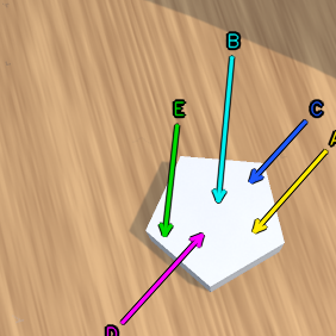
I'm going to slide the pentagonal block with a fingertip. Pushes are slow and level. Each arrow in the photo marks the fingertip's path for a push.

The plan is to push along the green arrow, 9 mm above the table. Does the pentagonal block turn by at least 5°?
Yes.
